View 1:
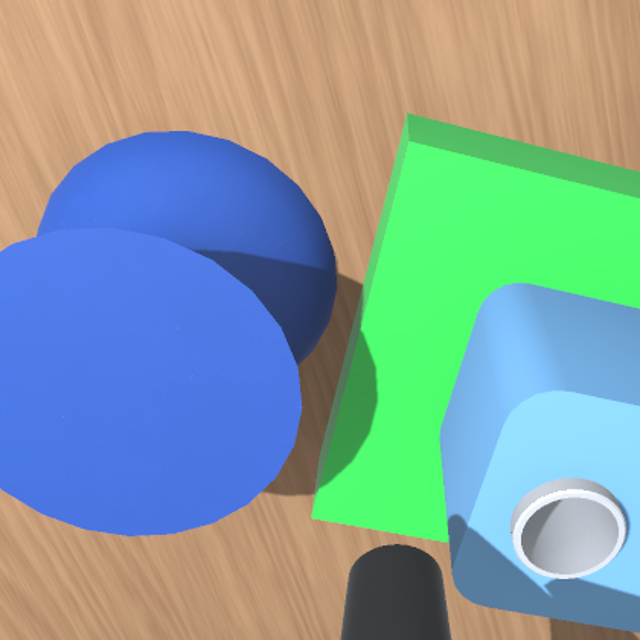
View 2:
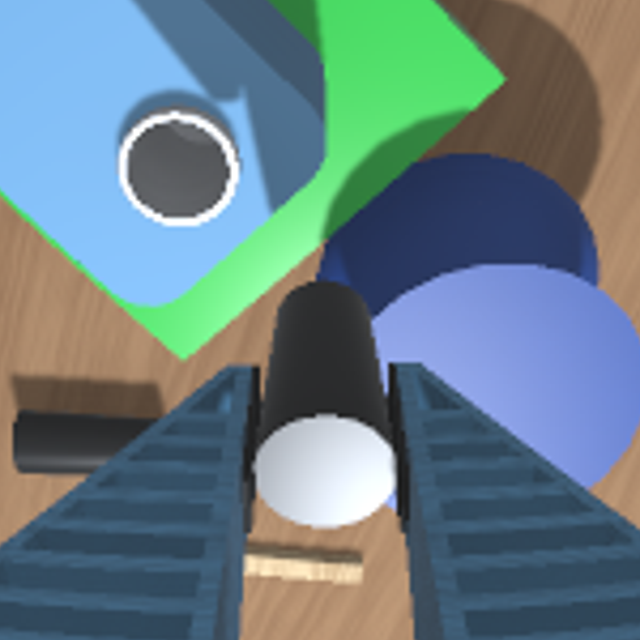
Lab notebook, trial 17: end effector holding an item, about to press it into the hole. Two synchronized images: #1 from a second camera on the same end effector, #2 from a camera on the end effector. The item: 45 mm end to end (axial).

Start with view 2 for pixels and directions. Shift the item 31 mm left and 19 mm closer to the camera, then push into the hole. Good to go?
Yes. It's already straight, so go ahead.
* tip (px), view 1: (395, 581)
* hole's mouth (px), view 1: (569, 536)
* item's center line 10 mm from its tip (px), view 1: (395, 625)
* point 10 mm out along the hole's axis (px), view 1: (580, 573)
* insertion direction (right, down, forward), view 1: [-0.04, -0.40, 0.91]
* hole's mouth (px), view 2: (177, 170)
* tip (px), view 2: (323, 322)
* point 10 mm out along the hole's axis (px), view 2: (170, 190)
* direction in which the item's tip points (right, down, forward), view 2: [-0.01, -0.28, 0.96]
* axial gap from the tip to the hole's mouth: 16 mm
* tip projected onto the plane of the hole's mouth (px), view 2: (322, 282)
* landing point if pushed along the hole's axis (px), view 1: (395, 519)
